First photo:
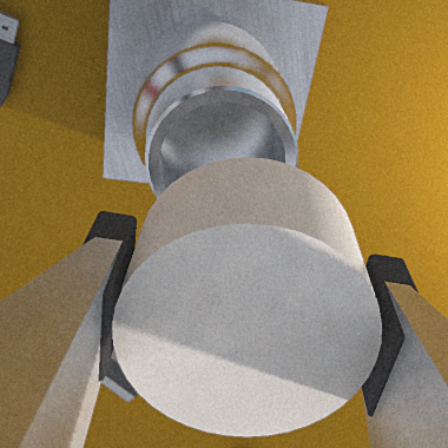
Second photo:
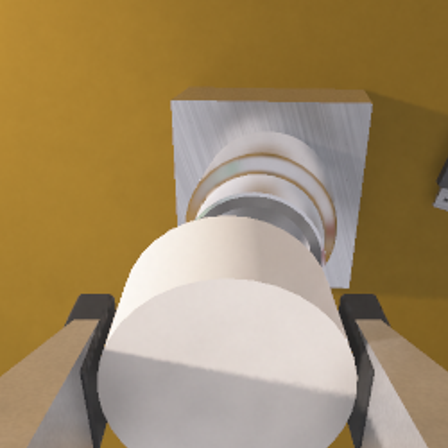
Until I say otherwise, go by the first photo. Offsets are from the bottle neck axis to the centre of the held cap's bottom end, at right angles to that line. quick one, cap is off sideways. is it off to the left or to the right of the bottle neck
to the right
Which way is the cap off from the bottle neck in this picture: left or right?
right
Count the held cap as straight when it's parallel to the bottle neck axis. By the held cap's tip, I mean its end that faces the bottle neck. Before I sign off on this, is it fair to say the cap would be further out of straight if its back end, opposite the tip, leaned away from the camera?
No
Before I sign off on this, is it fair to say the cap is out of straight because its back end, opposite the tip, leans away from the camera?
No
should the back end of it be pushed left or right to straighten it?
right
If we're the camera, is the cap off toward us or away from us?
away from us
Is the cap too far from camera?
Yes
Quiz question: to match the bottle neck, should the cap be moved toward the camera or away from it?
Toward it
